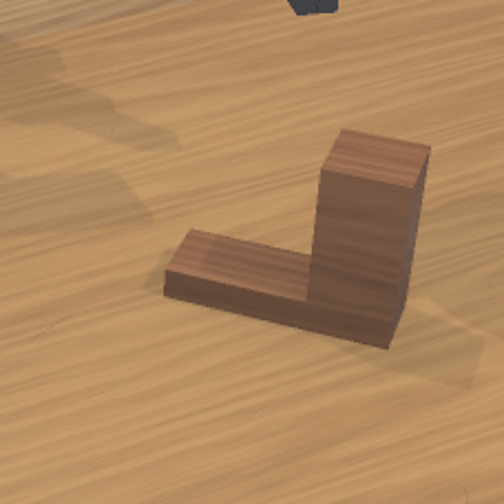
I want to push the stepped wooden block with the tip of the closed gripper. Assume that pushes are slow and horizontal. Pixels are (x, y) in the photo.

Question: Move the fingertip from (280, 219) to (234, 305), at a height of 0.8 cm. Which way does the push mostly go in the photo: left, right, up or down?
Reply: down

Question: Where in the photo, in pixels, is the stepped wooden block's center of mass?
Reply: (335, 249)

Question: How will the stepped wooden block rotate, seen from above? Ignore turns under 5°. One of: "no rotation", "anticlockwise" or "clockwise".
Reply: anticlockwise
